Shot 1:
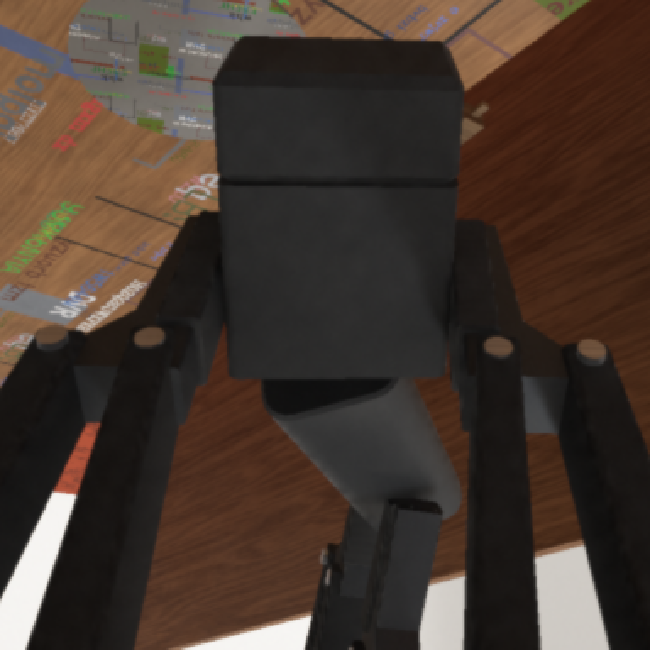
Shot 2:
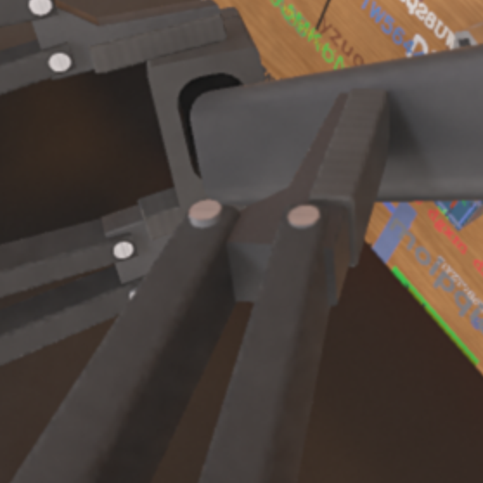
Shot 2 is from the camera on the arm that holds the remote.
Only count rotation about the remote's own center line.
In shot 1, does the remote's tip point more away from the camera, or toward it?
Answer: Toward
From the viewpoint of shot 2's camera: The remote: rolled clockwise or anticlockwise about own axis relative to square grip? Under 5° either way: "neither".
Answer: Anticlockwise
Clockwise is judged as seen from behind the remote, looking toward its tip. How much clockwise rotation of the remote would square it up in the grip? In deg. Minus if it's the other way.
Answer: 21
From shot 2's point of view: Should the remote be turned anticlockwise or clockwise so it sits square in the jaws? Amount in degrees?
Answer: 21° clockwise
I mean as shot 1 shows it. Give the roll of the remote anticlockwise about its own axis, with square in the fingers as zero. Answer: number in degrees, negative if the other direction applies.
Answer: -21
